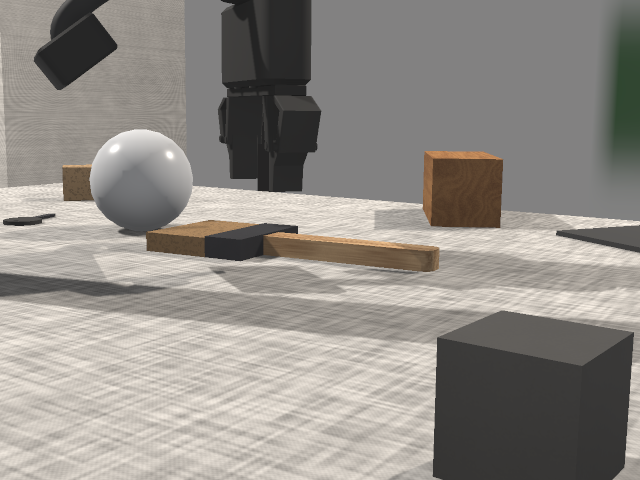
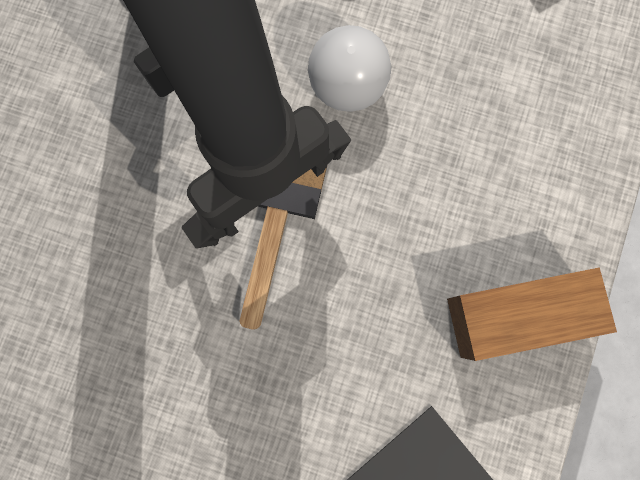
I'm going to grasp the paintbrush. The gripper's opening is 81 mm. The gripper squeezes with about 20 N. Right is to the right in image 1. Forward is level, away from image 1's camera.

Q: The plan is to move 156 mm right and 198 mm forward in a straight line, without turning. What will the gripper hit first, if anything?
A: The block
